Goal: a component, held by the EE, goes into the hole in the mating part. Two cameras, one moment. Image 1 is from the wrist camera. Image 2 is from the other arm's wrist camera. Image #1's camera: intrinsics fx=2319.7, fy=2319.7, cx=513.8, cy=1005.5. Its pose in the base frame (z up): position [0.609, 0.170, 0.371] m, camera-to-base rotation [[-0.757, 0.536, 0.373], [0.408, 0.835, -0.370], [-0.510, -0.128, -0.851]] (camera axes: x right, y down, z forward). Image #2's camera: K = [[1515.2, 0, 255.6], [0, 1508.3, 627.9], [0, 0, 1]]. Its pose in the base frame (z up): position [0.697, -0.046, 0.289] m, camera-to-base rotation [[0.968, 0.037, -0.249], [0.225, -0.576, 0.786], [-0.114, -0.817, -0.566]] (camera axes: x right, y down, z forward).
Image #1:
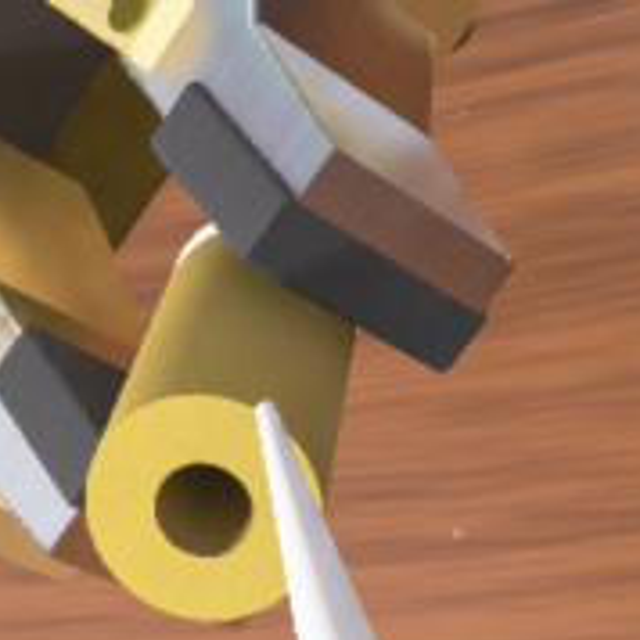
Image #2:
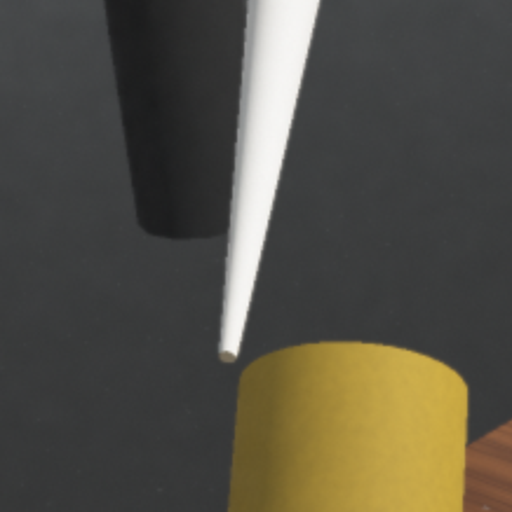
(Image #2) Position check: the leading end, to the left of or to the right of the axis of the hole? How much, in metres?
0.010 m left
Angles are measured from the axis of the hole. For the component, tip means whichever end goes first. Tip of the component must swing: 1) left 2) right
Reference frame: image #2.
2
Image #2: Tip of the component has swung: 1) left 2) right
1
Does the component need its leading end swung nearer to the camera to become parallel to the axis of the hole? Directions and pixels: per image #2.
no
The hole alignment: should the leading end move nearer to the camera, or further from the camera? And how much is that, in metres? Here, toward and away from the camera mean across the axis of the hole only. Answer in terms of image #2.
0.001 m further
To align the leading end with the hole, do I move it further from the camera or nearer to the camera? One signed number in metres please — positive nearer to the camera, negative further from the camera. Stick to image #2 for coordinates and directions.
-0.001
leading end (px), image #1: (266, 409)
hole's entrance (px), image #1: (204, 510)
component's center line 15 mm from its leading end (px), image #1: (299, 519)
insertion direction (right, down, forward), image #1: [0.00, -0.55, 0.84]
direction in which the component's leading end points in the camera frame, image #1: [-0.23, -0.69, 0.69]
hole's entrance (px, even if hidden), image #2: (352, 391)
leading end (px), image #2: (227, 356)
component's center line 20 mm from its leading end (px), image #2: (254, 185)
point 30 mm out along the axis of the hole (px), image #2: (374, 65)
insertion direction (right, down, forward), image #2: [-0.08, 0.97, -0.25]
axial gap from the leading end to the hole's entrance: 0.002 m
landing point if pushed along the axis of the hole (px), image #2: (225, 379)
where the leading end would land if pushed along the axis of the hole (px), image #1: (268, 400)
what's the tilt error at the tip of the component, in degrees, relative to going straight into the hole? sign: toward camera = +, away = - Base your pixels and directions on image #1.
+7°
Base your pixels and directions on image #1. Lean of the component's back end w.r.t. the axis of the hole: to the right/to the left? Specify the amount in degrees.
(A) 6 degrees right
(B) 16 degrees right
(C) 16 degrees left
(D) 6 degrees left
B
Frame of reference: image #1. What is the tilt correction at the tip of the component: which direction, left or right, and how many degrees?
Right, 16°
